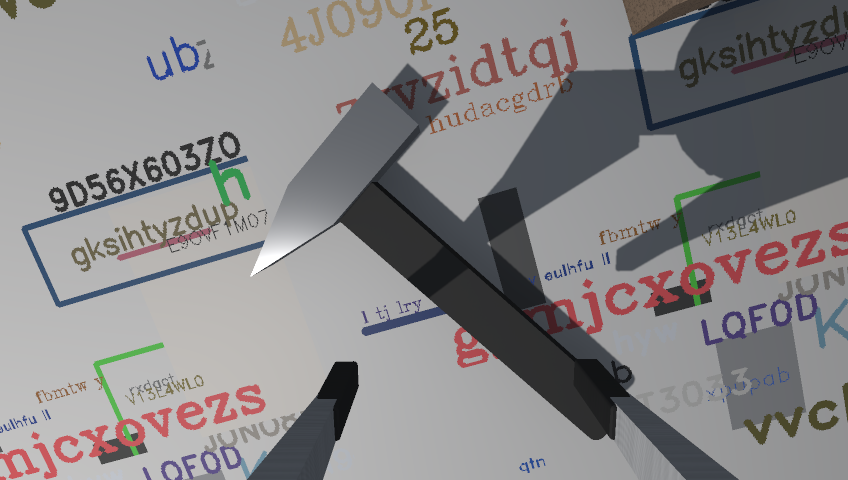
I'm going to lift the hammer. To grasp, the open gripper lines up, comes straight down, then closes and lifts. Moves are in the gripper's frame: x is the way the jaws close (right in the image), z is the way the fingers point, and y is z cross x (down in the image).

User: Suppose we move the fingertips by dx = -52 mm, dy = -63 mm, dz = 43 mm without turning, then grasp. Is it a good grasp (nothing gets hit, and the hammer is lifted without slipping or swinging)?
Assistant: Yes.

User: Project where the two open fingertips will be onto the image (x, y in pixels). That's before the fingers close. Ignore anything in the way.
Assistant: (251, 192) and (421, 188)

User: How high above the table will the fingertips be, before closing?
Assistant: 18 mm

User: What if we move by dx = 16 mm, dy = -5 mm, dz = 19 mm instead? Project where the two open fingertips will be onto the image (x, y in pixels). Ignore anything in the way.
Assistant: (408, 337) and (598, 335)

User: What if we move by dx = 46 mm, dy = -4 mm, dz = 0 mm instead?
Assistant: (491, 363) and (711, 361)
